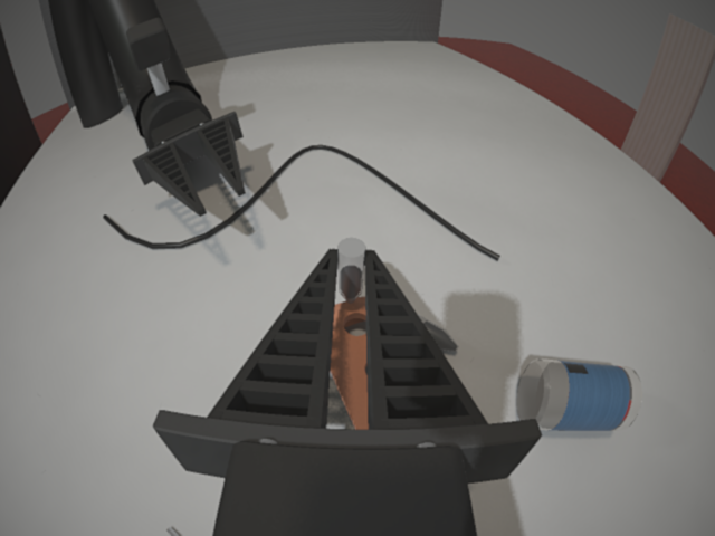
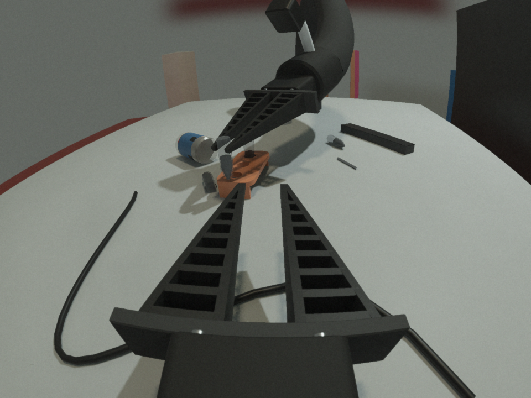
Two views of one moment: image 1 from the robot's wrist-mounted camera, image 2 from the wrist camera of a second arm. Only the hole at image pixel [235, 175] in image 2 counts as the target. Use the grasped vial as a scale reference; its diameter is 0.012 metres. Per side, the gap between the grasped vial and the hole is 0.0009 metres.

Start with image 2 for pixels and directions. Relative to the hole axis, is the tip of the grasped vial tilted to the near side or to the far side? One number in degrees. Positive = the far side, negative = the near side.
-0.4
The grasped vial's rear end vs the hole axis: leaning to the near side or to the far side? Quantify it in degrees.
0.4° to the far side
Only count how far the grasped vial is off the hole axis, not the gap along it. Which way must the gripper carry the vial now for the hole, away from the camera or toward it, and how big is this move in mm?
Away from the camera, 11.6 mm.
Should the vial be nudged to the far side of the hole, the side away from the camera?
Yes
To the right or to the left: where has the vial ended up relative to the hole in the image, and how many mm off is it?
To the left, 6.5 mm
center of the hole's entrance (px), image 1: [357, 324]
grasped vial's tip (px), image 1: [350, 301]
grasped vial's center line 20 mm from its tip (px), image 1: [350, 276]
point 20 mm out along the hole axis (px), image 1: [358, 300]
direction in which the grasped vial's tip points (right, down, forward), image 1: [-0.03, 0.66, 0.75]
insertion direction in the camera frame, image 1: [-0.02, 0.66, 0.75]
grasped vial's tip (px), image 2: [228, 179]
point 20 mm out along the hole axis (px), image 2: [232, 155]
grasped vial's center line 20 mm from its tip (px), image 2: [225, 159]
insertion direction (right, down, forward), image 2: [0.06, 0.87, 0.48]
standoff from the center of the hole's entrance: 0.13 cm
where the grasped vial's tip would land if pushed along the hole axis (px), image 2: [228, 180]
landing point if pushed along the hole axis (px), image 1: [350, 303]
